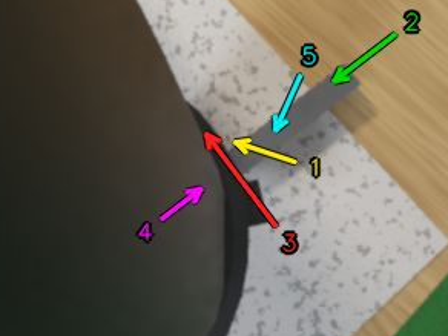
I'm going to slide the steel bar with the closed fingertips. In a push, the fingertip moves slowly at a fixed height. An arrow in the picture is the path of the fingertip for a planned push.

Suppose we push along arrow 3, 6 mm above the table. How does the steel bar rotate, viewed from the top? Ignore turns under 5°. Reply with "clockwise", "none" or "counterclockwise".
clockwise
